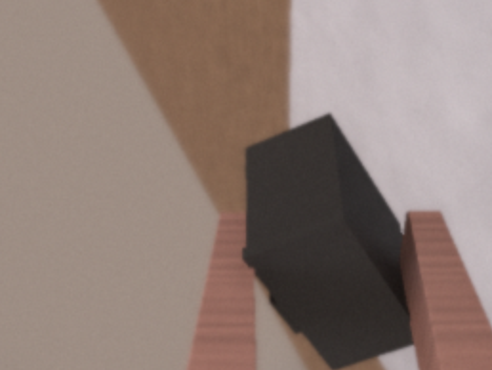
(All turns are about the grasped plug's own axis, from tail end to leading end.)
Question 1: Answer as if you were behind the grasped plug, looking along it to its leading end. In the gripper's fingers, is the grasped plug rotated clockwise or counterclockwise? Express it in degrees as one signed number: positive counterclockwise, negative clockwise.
28
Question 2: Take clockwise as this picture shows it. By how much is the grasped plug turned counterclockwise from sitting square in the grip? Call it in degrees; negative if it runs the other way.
28
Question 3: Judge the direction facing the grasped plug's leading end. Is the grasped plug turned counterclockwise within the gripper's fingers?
no
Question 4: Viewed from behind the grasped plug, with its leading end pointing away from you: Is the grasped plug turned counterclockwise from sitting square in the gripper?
yes
